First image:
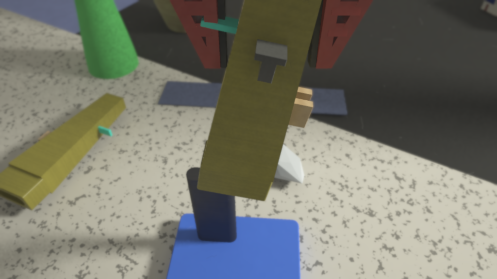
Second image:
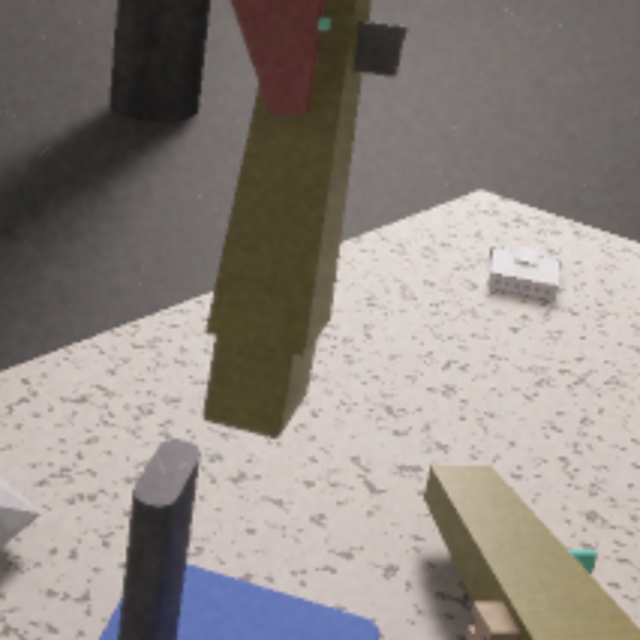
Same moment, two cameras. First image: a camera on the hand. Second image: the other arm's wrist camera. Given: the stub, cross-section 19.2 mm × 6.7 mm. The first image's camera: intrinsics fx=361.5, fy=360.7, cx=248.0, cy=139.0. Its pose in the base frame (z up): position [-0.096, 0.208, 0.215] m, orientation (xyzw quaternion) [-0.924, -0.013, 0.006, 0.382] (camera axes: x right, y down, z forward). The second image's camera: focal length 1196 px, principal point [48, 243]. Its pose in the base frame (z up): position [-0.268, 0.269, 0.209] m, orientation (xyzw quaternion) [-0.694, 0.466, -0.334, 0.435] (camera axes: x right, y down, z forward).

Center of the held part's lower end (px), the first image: [233, 182]
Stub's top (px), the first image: [210, 174]
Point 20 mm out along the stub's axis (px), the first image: [205, 138]
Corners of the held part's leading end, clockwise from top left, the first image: [202, 164], [266, 176], [265, 202], [196, 189]
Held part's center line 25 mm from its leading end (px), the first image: [246, 133]
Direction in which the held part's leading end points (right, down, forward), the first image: [-0.19, 0.69, 0.70]
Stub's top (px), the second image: [167, 470]
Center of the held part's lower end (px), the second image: [256, 406]
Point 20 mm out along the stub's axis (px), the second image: [181, 357]
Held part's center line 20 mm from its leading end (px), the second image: [277, 283]
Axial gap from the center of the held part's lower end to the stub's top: 9 mm
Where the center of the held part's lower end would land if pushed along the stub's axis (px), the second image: [249, 454]
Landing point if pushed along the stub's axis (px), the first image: [233, 197]

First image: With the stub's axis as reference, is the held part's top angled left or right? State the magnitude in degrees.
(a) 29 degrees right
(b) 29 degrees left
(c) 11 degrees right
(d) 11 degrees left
c

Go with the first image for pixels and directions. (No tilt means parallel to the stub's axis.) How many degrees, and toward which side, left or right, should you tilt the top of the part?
11 degrees, left

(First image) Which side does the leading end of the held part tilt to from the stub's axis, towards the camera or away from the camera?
Away

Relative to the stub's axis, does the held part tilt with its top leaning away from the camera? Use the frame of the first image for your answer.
No

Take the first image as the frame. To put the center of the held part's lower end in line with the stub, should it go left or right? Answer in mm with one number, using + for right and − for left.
-8

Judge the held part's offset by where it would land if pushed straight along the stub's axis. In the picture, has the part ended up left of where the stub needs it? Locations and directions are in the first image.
No

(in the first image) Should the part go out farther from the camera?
Yes

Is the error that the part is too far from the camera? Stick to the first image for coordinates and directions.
No

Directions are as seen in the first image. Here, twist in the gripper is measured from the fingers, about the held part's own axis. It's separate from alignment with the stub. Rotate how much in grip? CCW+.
+5°

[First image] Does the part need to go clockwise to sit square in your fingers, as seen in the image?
No

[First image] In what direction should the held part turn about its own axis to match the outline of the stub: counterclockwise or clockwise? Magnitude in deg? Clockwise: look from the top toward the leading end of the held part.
1 degree counterclockwise

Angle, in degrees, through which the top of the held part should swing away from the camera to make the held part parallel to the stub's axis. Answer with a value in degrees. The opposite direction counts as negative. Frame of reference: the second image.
-11

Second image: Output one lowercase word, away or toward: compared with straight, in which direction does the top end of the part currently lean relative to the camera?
away
